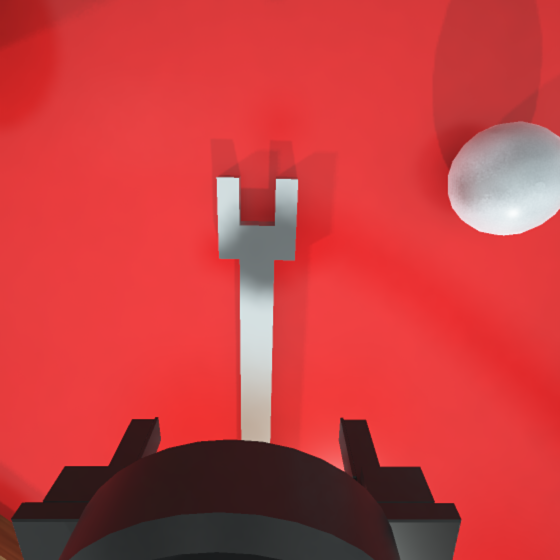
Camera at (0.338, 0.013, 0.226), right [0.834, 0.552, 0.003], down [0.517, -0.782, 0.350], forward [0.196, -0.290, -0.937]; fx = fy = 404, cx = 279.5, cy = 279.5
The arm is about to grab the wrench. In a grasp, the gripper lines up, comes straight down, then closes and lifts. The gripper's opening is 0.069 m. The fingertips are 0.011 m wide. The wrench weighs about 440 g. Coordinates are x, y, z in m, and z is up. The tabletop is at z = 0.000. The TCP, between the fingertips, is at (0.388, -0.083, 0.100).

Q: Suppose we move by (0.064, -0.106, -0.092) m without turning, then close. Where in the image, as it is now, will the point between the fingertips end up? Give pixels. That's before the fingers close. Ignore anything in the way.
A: (255, 480)

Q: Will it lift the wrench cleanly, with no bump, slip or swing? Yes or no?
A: No

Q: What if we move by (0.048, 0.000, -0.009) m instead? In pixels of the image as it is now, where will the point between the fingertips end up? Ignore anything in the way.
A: (346, 464)

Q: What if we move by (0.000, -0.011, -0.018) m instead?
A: (239, 416)

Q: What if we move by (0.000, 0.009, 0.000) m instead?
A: (262, 411)

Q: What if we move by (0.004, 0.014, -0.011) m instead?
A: (278, 389)

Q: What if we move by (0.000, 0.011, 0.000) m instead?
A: (264, 409)

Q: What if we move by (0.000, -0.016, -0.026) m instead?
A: (234, 412)

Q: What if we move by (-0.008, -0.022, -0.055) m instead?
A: (221, 376)
